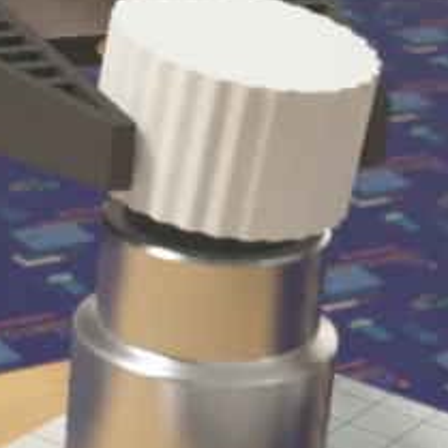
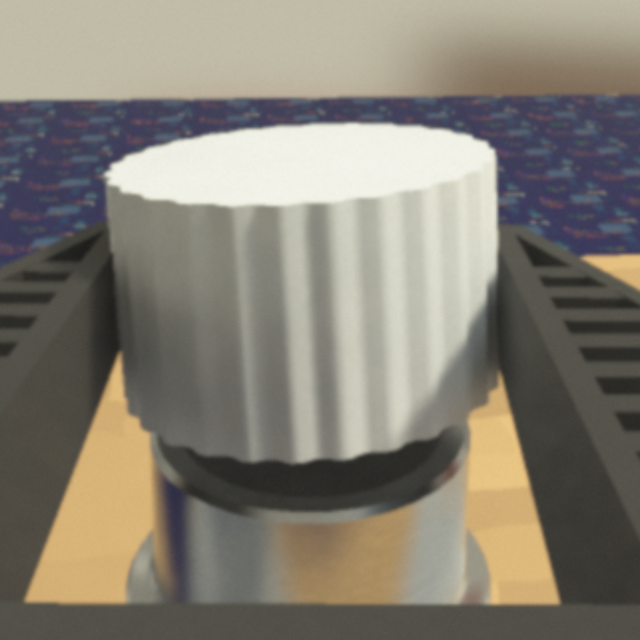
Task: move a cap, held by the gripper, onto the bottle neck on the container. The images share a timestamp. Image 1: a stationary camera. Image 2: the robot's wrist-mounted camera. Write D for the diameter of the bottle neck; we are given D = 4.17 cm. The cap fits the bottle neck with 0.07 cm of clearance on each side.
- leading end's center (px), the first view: (218, 181)
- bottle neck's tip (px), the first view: (217, 217)
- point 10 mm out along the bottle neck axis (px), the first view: (221, 166)
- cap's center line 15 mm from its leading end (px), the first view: (233, 106)
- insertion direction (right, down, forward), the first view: [-0.15, 0.91, 0.40]
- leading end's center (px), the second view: (313, 374)
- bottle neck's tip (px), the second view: (311, 421)
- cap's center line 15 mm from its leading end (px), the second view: (307, 262)
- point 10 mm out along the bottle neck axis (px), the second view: (312, 351)
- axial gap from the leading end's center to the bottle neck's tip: 7.0 mm
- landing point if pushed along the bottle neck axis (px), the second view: (313, 422)
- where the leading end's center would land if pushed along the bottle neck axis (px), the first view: (215, 216)
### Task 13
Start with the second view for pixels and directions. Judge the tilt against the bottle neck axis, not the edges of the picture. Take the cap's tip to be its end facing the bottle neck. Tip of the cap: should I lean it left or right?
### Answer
Left.
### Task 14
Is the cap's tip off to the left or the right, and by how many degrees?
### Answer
The right, 4°
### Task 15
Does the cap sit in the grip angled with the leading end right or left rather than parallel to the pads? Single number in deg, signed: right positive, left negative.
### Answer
4
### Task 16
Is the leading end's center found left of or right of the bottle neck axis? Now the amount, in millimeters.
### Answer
0.2 mm right
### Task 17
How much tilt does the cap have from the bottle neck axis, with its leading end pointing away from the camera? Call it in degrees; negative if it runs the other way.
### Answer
-5
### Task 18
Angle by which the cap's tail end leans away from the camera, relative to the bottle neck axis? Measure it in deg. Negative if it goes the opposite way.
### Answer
5
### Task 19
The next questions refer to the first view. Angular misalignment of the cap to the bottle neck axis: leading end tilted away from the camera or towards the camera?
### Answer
away
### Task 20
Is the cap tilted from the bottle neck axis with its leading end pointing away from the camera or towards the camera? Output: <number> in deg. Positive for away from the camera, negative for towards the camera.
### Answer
2
